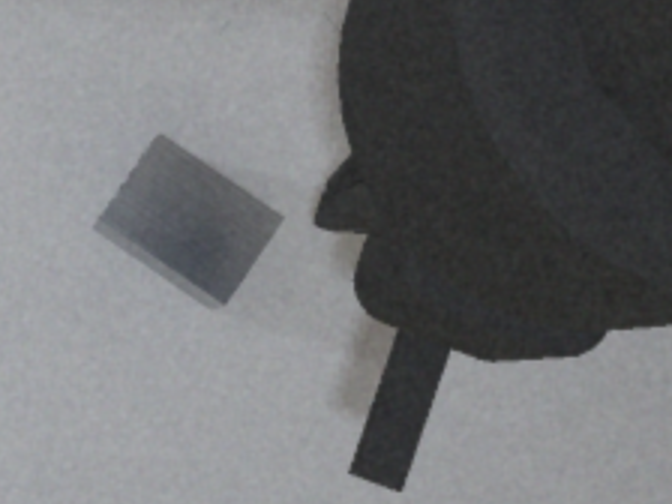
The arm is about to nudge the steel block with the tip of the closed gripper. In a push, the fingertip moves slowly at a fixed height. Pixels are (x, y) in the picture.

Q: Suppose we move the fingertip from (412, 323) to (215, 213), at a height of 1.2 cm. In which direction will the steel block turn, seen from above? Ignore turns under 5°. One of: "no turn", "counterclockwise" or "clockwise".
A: counterclockwise
